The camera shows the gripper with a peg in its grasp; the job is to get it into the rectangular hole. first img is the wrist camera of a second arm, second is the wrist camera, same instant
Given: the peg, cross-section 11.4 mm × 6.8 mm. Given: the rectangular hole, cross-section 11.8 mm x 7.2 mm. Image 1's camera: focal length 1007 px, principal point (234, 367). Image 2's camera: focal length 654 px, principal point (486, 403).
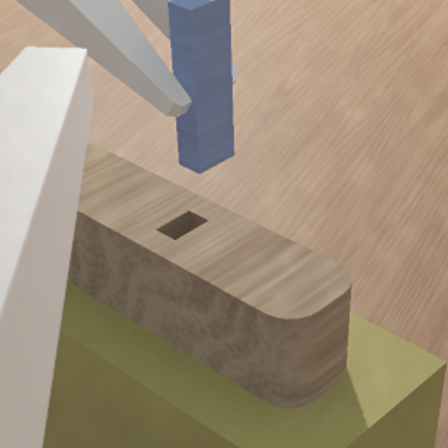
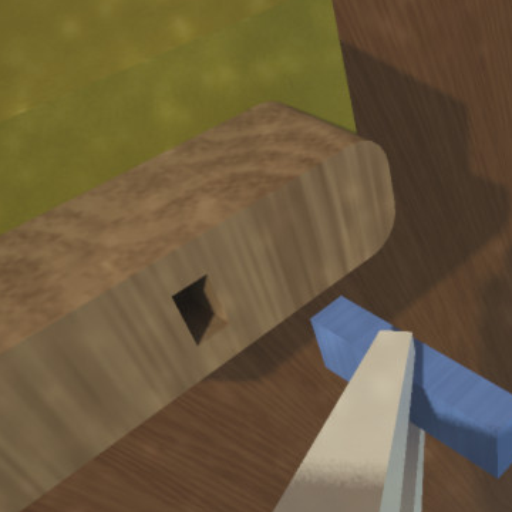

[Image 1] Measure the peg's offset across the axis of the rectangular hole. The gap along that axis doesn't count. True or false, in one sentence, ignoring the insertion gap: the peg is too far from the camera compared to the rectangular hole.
False, it is not too far from the camera.
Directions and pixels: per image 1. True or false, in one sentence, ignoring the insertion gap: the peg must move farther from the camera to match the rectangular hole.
True, it must move farther from the camera.
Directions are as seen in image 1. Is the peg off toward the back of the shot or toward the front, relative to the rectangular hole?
Toward the front
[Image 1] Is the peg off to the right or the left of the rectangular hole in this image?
The right
